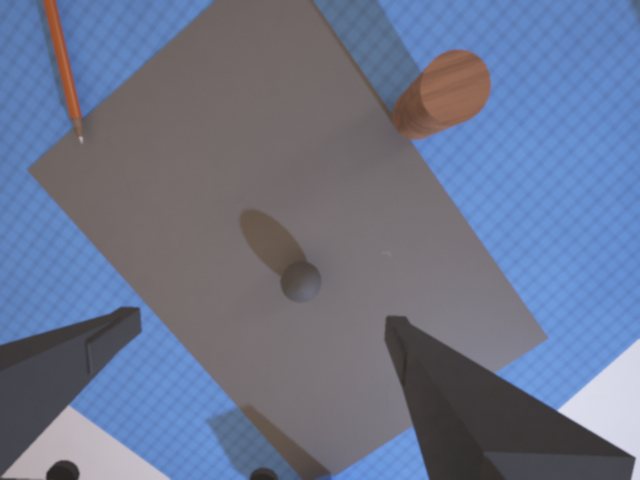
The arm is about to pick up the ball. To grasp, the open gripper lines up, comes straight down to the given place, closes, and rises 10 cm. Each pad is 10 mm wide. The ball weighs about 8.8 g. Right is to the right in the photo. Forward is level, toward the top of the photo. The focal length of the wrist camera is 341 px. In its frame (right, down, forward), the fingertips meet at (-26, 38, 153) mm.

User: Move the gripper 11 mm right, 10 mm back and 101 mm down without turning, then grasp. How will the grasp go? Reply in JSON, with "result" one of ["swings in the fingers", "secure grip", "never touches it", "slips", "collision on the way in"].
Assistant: {"result": "secure grip"}

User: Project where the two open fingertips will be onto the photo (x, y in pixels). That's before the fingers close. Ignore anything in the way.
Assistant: (228, 277) and (375, 282)

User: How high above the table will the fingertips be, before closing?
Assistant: 11 mm

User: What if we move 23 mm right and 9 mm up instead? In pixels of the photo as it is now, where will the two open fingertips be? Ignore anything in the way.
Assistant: (185, 328) and (443, 337)

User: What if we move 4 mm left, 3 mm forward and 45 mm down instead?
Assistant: (174, 283) and (363, 290)

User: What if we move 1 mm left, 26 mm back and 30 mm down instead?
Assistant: (173, 342) and (372, 349)

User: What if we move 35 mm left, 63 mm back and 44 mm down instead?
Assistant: (132, 387) and (310, 394)

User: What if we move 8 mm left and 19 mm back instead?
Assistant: (128, 359) and (365, 368)

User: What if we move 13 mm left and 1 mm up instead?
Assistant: (112, 320) and (355, 328)
